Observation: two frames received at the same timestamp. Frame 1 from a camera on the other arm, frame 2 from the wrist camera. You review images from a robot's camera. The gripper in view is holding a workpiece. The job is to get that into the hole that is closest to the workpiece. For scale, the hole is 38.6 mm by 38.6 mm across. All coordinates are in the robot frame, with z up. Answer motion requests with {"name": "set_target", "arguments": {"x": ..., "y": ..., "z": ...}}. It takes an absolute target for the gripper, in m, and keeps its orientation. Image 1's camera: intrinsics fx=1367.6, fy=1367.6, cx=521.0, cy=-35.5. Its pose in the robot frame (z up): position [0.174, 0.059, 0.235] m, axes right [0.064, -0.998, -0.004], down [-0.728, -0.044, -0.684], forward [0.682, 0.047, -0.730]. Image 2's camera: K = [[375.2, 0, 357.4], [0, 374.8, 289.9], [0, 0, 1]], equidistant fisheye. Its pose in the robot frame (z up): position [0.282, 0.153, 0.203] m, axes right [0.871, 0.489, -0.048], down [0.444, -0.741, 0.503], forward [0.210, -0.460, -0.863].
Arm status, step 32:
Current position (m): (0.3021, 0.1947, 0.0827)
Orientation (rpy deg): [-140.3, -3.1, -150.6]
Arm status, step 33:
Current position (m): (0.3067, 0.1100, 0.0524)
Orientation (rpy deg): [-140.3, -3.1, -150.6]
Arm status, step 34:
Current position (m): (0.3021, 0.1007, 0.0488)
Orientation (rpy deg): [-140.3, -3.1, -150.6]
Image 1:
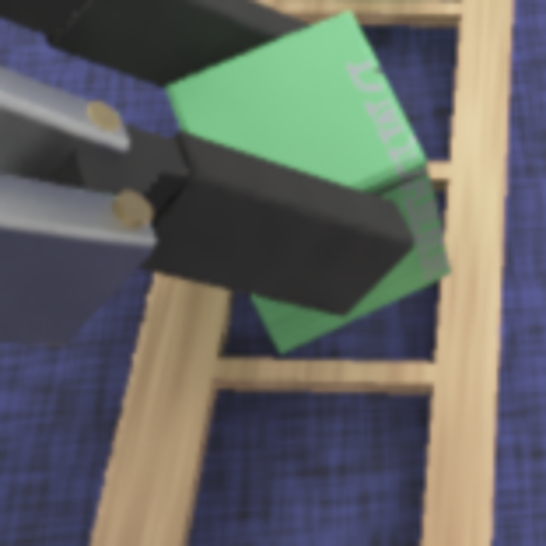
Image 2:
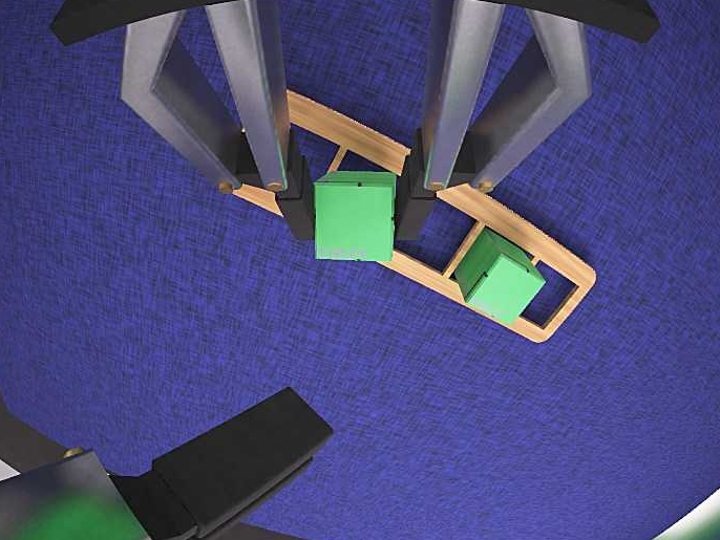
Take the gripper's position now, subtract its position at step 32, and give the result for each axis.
(0.0000, -0.0940, -0.0339)
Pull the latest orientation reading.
[-140.3, -3.1, -150.6]
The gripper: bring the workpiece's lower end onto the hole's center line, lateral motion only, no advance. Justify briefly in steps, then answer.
Now at (0.3021, 0.1007, 0.0488)
Move by (-0.0001, 0.0002, 0.0000)
x: 0.3021 - 0.0001 = 0.3020
y: 0.1007 + 0.0002 = 0.1009
z: 0.0488 + 0.0000 = 0.0488
Final answer: {"name": "set_target", "arguments": {"x": 0.3020, "y": 0.1009, "z": 0.0488}}
